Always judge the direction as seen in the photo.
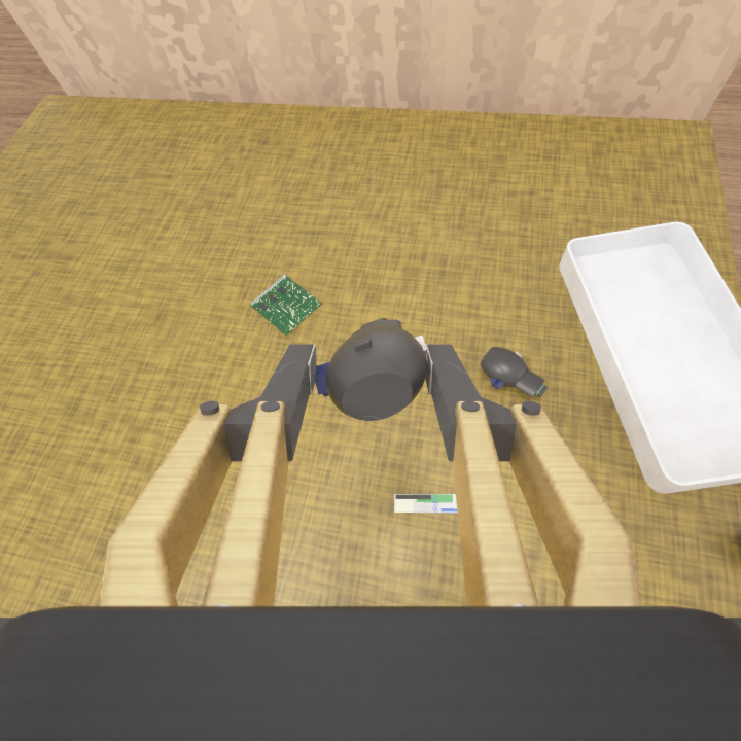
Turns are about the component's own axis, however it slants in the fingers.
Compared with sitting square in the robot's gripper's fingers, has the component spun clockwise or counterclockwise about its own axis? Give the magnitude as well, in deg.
counterclockwise, 20 deg

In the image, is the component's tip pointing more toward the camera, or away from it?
away

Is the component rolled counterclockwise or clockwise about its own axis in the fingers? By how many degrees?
counterclockwise, 20 deg
